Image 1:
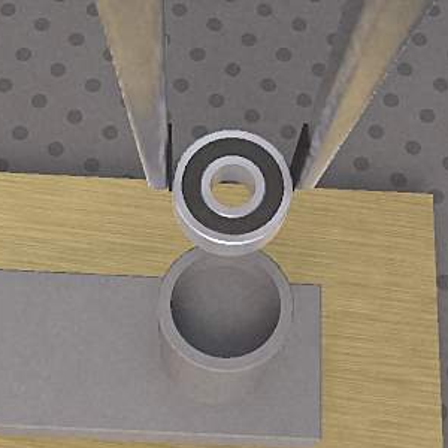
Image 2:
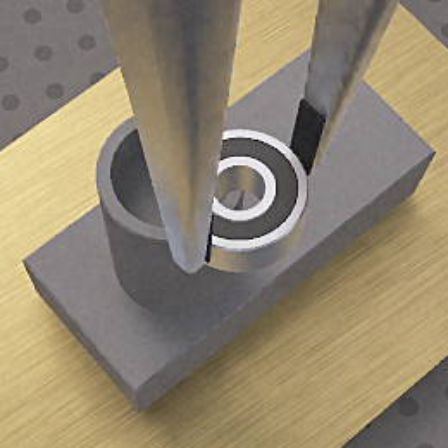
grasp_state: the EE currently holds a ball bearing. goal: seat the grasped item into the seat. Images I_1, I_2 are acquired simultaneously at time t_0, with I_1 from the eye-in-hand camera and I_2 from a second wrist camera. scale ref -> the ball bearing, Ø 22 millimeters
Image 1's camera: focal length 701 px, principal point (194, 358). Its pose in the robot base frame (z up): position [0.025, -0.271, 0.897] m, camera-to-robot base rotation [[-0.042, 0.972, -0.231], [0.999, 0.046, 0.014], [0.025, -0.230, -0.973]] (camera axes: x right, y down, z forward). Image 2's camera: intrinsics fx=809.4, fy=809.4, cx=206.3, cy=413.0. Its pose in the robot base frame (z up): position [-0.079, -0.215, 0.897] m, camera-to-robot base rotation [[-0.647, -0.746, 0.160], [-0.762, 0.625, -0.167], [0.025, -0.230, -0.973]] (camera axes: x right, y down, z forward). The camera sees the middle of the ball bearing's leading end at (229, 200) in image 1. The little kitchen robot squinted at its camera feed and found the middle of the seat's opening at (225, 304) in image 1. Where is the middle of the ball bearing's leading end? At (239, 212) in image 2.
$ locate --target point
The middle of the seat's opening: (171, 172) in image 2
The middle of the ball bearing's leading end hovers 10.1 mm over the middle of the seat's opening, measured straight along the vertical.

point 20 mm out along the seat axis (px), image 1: (233, 269)
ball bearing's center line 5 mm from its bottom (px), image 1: (231, 190)
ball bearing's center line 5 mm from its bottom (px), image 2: (239, 196)
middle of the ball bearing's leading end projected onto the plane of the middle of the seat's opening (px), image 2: (235, 239)
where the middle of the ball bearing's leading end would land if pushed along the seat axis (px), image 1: (226, 222)
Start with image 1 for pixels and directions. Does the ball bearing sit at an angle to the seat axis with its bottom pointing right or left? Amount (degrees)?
1° left
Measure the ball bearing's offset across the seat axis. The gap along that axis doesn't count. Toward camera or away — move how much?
17.3 mm toward the camera.
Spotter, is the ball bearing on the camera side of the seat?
No
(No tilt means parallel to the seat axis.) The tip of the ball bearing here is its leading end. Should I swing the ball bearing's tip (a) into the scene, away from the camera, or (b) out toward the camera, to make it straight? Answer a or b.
b
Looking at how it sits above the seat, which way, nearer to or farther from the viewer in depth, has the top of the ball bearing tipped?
Toward the viewer
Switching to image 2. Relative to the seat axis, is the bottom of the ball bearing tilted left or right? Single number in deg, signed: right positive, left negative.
3
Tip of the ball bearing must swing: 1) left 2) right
1
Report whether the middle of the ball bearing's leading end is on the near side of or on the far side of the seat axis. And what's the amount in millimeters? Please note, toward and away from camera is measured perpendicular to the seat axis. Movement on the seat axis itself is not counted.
12.7 mm to the near side
